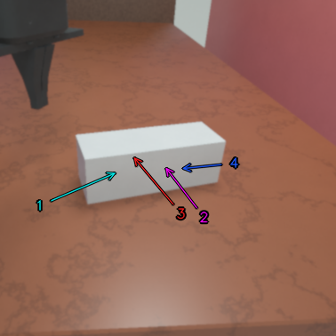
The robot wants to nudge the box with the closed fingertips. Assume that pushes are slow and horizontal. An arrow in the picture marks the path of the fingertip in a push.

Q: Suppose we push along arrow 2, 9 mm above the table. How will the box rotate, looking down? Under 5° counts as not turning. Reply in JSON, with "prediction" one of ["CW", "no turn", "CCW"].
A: {"prediction": "CCW"}

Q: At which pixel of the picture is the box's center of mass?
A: (149, 159)

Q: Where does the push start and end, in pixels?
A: From (196, 207) to (166, 168)
